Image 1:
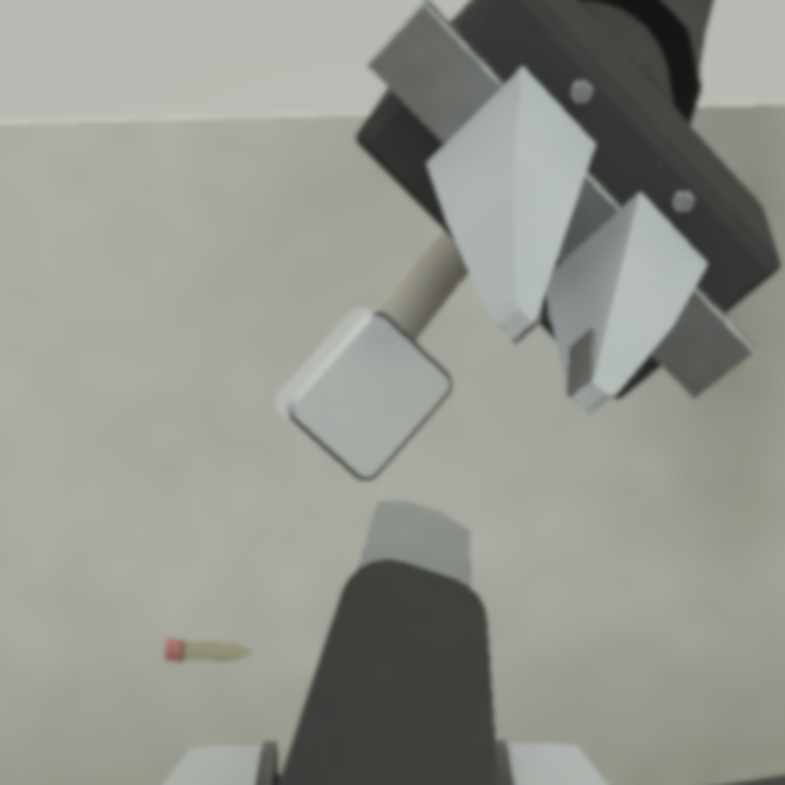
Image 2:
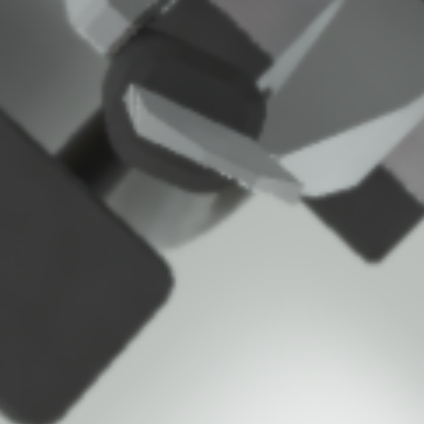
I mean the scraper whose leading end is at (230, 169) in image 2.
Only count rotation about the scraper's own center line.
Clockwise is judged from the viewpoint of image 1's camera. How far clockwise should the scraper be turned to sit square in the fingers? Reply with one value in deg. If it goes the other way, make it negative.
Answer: -18
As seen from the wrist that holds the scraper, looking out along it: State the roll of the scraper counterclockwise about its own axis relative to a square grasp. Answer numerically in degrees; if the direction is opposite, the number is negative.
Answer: -18
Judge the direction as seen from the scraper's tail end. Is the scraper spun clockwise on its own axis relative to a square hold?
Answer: yes
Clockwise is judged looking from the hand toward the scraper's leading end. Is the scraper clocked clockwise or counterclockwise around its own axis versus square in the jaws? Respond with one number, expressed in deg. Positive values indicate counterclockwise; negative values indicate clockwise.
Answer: -18
